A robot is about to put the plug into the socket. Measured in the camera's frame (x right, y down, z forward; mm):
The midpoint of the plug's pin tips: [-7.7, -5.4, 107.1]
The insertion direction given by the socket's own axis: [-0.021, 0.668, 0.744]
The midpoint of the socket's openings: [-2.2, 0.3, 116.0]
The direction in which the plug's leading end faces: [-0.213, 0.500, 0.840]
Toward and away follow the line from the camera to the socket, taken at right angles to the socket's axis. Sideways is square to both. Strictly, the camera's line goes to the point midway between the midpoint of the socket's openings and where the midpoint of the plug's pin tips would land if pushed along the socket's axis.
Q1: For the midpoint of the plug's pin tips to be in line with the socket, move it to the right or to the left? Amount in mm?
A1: 5.8 mm right
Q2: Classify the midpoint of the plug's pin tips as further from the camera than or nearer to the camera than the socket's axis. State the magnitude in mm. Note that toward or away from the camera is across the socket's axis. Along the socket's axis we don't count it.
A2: 1.5 mm nearer
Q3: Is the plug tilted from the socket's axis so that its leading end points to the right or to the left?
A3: left
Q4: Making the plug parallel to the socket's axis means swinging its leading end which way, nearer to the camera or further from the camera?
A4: nearer
